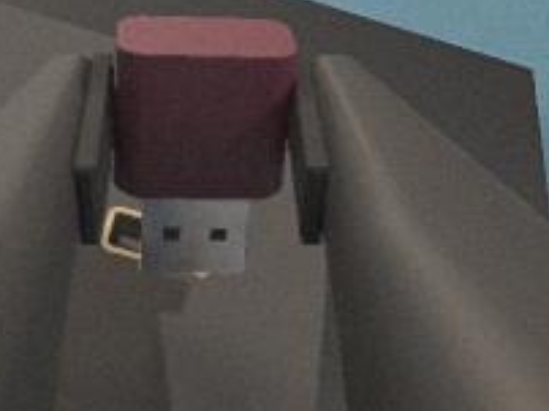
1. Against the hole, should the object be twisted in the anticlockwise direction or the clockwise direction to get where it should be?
clockwise
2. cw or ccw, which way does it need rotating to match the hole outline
cw
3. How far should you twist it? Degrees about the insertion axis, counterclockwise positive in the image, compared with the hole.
-9.3
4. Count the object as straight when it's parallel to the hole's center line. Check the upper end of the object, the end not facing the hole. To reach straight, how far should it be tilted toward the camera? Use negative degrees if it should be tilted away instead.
17.6°
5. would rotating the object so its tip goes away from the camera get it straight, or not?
yes
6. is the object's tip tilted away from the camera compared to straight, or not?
no
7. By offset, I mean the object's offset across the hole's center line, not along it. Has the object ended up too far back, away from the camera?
No
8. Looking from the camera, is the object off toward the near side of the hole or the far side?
Near side
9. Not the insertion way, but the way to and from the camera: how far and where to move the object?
5.2 mm farther from the camera
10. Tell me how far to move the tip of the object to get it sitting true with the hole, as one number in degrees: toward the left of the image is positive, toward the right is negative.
16.8°
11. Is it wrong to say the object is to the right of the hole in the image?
No
